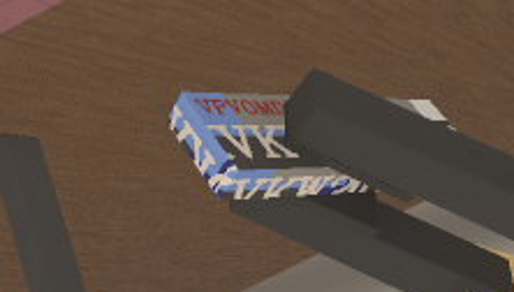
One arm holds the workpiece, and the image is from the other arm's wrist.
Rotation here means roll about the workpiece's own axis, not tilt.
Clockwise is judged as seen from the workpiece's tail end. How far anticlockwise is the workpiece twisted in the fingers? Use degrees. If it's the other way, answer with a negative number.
-9

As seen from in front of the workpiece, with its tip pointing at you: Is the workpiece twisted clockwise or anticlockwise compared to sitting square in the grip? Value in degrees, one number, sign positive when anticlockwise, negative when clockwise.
9

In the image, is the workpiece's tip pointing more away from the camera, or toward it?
toward

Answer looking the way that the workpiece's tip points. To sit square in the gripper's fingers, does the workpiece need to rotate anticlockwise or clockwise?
anticlockwise

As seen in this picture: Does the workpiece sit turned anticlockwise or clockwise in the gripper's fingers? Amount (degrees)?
anticlockwise, 9 deg
